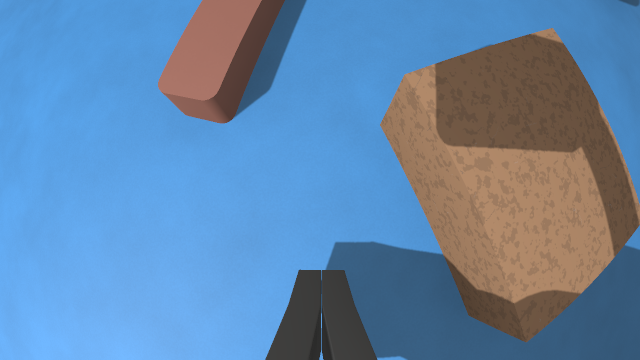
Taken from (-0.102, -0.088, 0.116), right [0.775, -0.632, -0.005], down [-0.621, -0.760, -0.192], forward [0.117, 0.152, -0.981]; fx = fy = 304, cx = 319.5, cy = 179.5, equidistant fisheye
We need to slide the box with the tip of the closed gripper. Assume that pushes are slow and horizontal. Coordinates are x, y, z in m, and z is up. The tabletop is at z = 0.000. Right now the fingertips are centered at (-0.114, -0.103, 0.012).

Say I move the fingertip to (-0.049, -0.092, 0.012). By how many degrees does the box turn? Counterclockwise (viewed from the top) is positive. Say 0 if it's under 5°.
-16
